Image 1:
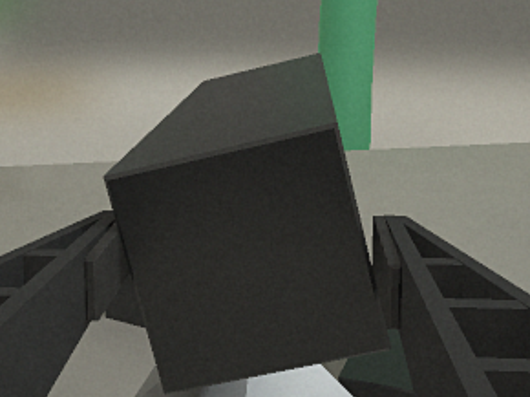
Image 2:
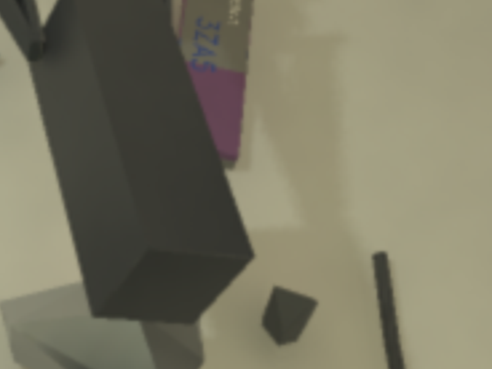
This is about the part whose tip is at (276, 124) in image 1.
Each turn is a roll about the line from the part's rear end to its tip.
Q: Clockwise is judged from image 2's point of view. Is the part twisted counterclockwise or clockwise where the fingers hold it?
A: clockwise

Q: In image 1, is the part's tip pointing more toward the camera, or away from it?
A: away
